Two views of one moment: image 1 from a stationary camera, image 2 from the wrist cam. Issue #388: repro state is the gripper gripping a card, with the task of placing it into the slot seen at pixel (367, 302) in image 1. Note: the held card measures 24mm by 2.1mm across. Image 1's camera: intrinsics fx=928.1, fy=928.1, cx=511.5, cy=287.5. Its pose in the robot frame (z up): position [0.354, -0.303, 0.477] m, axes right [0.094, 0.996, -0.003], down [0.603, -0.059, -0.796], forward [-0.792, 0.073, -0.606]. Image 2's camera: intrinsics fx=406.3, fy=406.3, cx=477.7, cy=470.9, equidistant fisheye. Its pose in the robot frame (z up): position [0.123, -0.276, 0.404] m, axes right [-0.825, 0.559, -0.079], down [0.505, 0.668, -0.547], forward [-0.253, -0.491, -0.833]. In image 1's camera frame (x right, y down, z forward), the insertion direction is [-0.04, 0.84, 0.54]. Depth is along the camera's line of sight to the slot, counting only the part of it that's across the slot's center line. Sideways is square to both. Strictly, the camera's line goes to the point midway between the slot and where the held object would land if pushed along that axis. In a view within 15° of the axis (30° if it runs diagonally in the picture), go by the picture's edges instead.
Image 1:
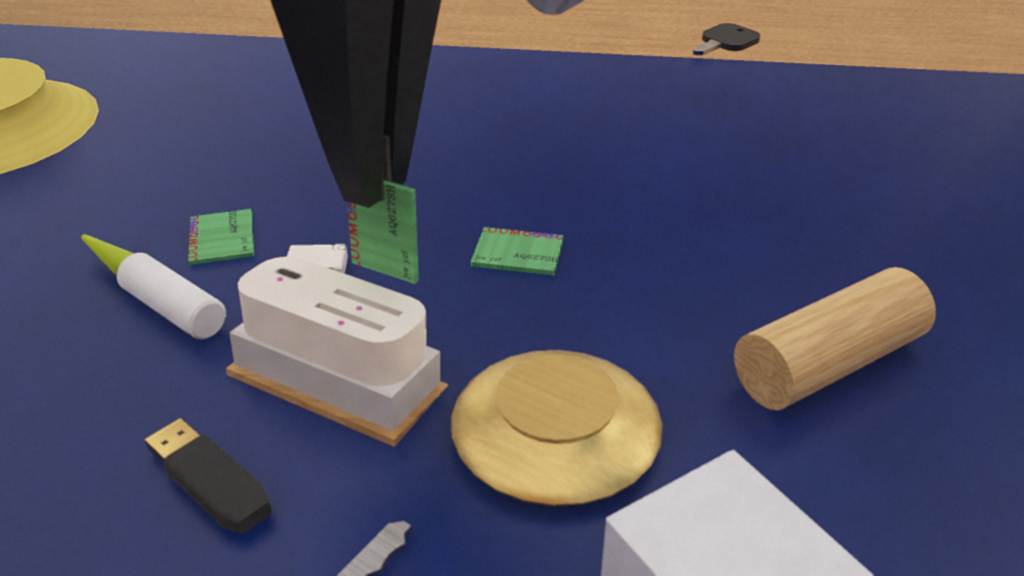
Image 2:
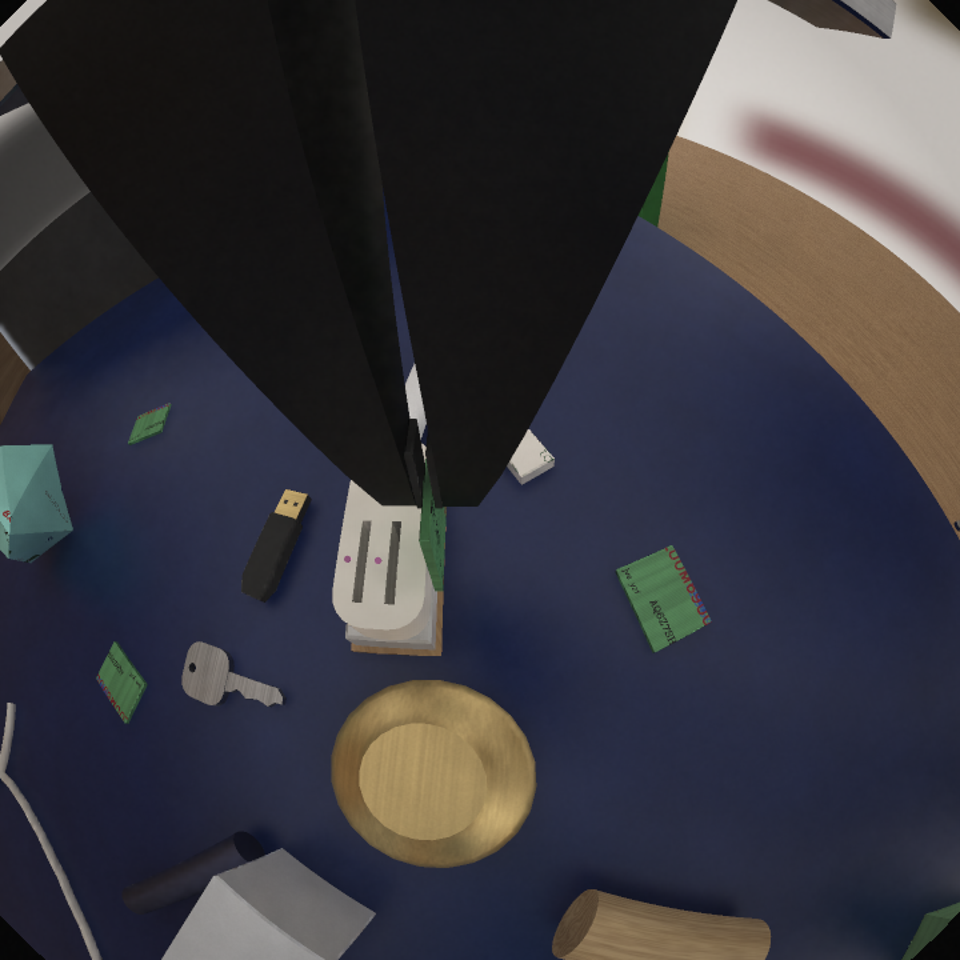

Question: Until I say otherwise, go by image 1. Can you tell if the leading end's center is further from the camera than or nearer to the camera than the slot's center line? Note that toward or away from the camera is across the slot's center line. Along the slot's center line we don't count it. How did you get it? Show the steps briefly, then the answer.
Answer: Image 1: leading end at (384, 272), slot at (367, 302)
Image 2: leading end at (440, 548), slot at (392, 561)
Let g be the gap along the axis, d the offset away from image 1's camera, and s the offset to the right in image 1
s ≈ 5.8 mm
In image 1 it looks 9.2 mm out along the axis: 0.83 g + 0.56 d - 0.01 s = 9.2
In image 2 it looks 13.0 mm across the axis (right is positive): 0.99 d + 0.12 s = 13.0
Solving: g = 2.8 mm, d = 12.4 mm
=> further
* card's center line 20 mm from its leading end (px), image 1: (381, 216)
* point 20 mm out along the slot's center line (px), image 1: (364, 245)
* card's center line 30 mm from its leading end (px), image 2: (429, 491)
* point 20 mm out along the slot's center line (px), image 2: (377, 530)
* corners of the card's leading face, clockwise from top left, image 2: (439, 509), (446, 509), (443, 591), (435, 591)
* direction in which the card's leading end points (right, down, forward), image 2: [0.00, 0.56, 0.83]
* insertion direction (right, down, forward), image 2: [-0.01, 0.55, 0.84]
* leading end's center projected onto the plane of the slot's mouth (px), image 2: (441, 552)
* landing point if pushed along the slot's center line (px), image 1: (385, 279)

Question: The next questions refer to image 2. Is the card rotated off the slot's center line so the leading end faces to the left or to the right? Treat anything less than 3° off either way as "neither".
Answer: neither
